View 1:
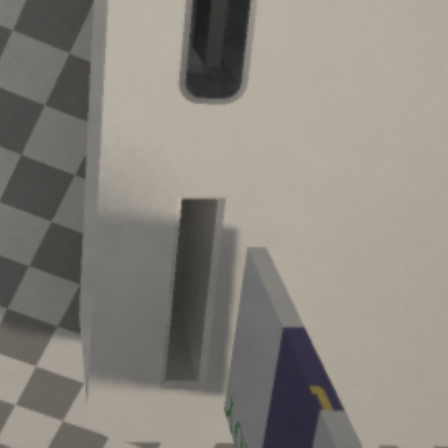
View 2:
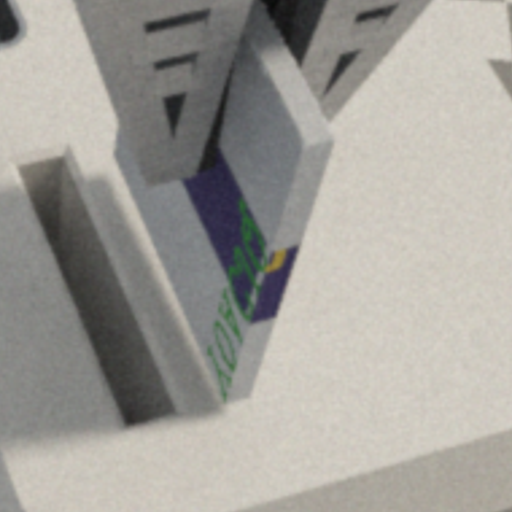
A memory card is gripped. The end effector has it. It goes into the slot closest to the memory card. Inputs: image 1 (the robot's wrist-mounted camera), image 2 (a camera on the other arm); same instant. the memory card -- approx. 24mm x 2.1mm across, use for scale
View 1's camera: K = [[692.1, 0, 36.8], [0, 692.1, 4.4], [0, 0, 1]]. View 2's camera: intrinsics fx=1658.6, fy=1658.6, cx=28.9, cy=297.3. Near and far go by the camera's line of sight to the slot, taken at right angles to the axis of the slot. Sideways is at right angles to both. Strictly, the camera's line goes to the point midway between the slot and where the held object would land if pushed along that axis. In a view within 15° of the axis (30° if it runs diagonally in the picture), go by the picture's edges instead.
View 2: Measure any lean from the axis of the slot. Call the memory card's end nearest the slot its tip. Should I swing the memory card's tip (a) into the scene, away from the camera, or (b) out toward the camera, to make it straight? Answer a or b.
b
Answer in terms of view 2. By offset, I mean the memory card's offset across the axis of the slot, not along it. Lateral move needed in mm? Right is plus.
-6.5 mm
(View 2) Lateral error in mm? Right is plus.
6.5 mm
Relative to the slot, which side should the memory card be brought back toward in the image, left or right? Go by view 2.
Left
